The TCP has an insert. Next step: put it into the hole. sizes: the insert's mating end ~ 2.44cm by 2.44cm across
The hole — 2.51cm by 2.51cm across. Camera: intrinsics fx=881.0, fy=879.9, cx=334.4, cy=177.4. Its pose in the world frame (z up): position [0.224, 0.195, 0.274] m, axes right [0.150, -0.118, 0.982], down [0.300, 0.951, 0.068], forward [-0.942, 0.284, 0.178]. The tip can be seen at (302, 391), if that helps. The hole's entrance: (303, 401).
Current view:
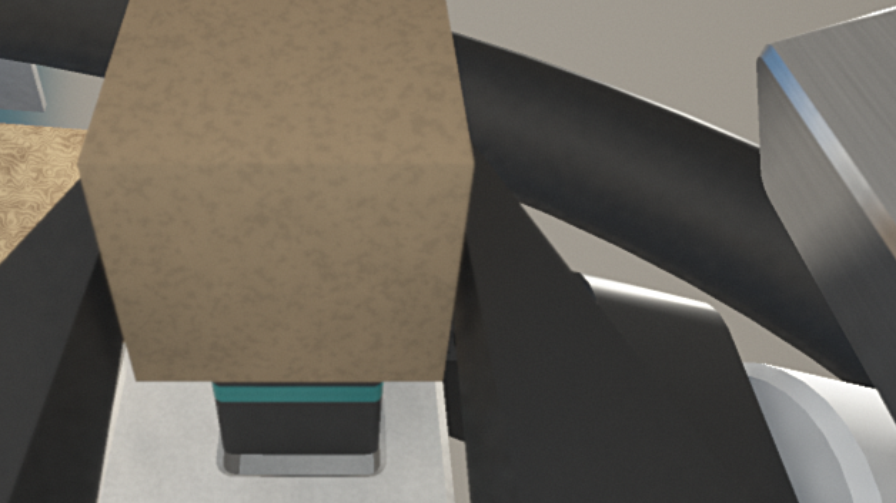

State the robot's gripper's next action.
It's lined up and straight, so slide it straight in.
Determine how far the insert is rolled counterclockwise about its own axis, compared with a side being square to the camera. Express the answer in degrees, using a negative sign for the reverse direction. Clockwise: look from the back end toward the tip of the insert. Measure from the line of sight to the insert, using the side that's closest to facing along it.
-4
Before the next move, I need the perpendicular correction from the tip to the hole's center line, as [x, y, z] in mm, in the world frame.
[0.0, 0.0, 0.0]
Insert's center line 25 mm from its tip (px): (298, 294)
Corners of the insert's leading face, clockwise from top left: (238, 334), (370, 334), (375, 455), (226, 454)
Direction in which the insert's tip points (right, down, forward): [0.00, 0.73, 0.68]
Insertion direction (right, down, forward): [0.00, 0.73, 0.68]
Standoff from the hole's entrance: 3.2 mm
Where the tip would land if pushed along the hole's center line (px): (303, 401)
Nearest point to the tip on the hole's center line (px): (302, 391)
